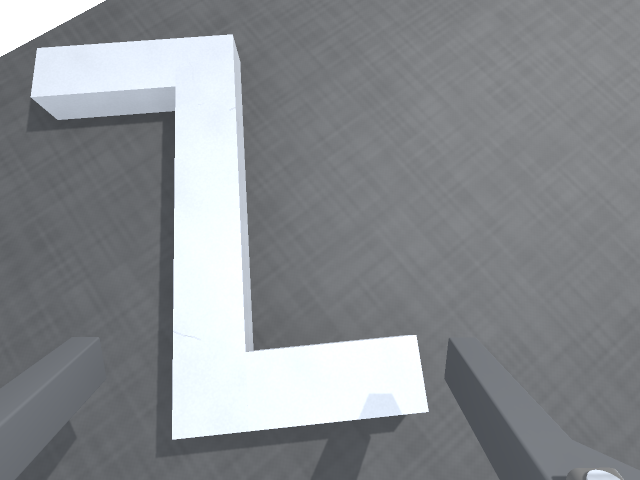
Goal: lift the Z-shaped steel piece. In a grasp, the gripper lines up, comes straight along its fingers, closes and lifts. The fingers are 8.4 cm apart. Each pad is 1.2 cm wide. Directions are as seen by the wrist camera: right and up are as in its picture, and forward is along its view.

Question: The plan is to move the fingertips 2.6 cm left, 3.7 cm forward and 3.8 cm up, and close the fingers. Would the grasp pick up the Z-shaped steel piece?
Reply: Yes.
